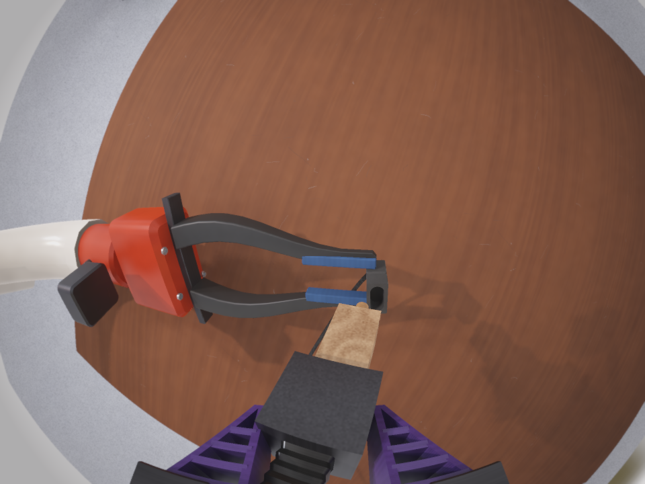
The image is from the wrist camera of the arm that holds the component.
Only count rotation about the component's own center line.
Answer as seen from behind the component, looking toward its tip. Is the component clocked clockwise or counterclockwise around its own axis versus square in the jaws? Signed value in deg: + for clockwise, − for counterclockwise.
0
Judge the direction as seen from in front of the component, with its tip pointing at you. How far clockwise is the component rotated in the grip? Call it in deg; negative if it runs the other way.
0
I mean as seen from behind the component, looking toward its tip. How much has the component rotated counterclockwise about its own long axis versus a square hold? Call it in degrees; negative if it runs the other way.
0
